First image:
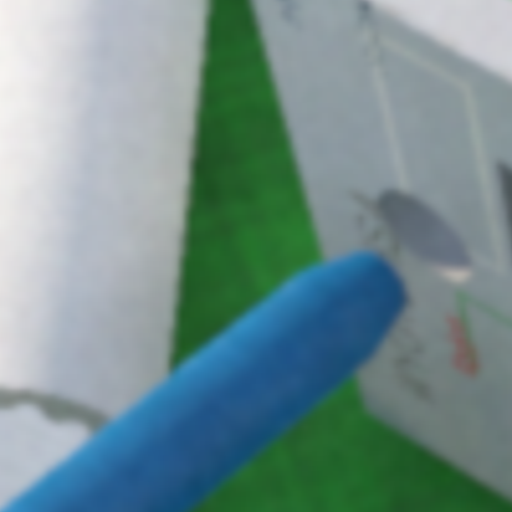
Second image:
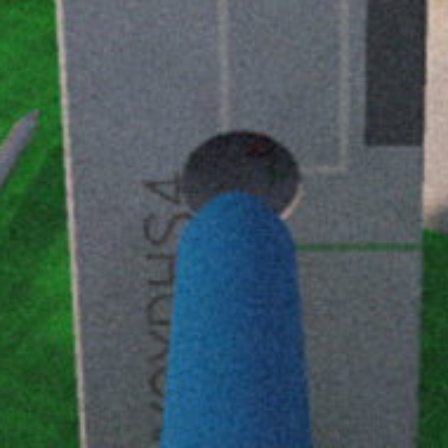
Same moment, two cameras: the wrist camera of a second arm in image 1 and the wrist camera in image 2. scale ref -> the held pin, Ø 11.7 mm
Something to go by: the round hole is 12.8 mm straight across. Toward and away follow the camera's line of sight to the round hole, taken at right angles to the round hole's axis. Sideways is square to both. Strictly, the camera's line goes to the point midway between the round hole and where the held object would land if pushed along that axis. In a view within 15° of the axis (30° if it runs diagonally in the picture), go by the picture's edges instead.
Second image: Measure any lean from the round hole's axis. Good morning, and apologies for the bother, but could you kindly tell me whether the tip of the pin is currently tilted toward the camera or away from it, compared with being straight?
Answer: Away
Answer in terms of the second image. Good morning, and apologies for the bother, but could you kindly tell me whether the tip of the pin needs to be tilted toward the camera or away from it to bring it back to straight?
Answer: Toward
